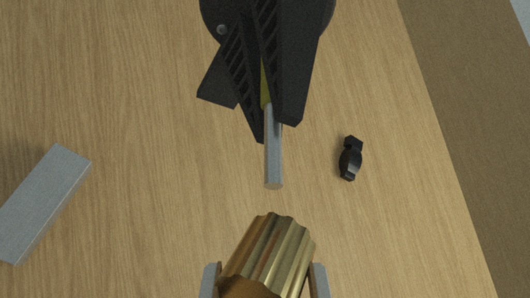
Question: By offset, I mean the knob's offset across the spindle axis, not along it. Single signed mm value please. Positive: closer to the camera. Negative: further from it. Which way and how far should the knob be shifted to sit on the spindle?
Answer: 10.9
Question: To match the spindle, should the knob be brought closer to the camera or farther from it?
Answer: Closer
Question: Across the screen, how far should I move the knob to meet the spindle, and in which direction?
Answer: 1.8 mm to the left
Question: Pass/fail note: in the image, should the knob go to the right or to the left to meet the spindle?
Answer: To the left
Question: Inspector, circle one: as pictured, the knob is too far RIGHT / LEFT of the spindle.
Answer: Right
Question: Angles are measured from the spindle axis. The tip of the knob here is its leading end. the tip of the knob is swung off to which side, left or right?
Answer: right
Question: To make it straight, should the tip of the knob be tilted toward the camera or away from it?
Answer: The tip should be tilted 28° toward the camera.
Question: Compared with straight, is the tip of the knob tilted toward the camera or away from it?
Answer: The tip is tilted 28° away from the camera.
